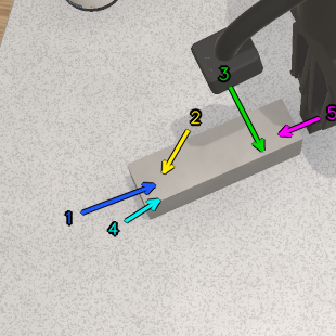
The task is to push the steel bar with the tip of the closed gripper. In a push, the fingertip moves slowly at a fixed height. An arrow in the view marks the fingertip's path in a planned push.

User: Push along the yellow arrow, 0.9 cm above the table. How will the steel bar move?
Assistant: It slides, and turns counterclockwise by about 15° (seen from above).

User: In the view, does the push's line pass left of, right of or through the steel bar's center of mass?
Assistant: Left of it
